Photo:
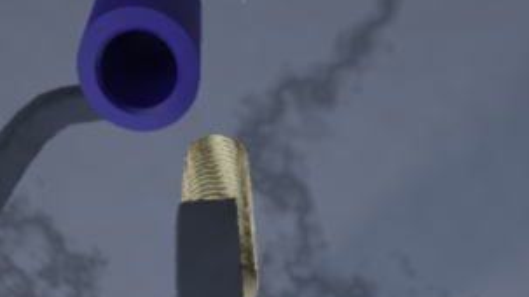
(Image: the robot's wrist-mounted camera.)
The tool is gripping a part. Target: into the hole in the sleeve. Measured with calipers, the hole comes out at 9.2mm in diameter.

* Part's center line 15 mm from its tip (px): (217, 226)
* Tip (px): (216, 163)
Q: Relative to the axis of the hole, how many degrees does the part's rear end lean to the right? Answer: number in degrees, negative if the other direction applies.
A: 0.0
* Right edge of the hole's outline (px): (178, 76)
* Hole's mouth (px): (139, 72)
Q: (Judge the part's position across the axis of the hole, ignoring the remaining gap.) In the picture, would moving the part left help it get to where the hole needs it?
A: Yes
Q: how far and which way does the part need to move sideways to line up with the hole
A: 10 mm left
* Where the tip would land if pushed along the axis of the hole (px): (215, 148)
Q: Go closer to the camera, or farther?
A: Closer.
